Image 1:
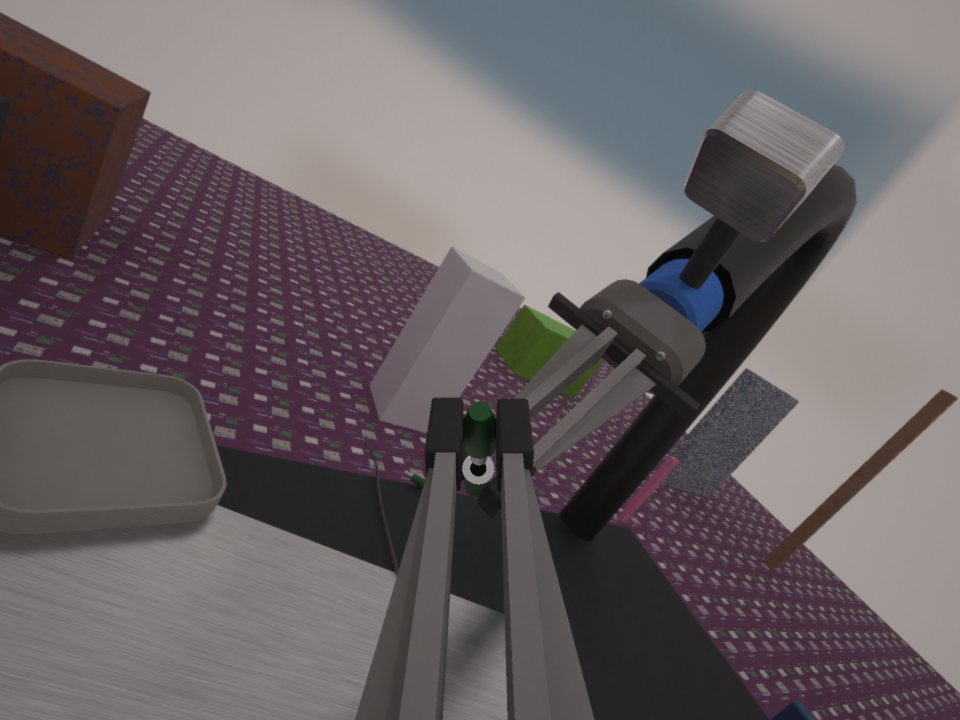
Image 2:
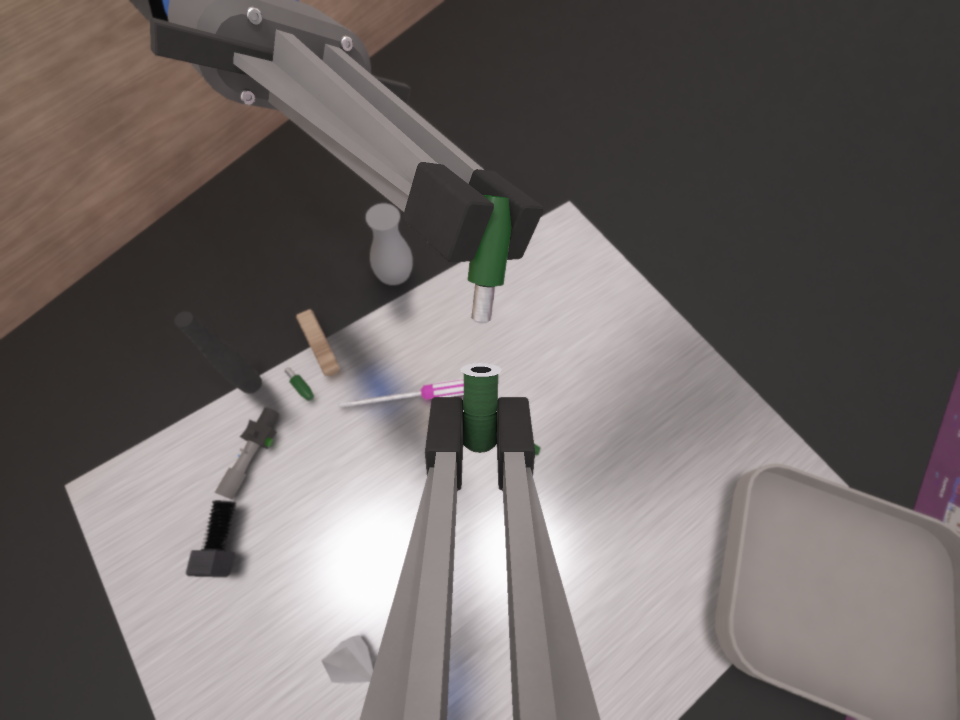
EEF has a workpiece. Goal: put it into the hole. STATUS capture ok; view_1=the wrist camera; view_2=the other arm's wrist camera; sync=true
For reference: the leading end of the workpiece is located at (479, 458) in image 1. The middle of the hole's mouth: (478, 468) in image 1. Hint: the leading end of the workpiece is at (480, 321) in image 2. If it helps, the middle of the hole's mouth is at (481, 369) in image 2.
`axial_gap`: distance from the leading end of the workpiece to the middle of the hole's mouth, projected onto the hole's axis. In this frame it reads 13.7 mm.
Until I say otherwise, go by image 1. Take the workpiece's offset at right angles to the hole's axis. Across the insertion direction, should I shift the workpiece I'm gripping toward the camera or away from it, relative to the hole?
I should shift it away from the camera.
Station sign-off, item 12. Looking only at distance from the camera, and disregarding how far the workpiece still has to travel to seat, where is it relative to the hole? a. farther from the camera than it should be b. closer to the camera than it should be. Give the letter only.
b
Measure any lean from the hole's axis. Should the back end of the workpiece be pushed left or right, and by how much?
Right, 3°
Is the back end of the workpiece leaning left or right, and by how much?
Left, 3°
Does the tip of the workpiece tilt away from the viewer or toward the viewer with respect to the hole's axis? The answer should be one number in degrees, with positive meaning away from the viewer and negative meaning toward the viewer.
-6
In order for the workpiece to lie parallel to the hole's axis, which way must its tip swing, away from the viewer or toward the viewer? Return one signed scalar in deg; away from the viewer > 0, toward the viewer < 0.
6
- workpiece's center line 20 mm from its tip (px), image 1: (479, 431)
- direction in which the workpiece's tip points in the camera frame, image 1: [-0.01, 0.57, 0.82]
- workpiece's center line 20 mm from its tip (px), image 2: (489, 247)
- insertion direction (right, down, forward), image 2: [-0.02, 0.95, 0.31]
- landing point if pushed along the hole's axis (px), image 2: (480, 368)
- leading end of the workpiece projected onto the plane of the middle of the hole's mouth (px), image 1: (477, 470)
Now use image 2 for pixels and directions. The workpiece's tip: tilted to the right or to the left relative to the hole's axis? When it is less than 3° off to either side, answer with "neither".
left
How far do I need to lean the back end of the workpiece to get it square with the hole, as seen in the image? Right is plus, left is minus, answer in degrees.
-6°
